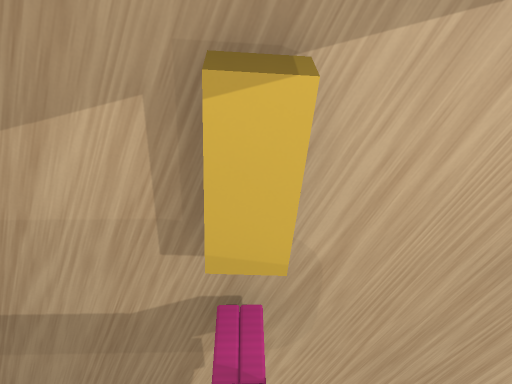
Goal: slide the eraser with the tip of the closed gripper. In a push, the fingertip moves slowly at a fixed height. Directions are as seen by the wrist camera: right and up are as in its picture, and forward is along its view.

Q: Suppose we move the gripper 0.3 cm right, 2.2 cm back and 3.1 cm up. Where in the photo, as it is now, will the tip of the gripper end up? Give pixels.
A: (247, 233)

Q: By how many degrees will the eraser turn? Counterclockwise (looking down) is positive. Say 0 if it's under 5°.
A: 0
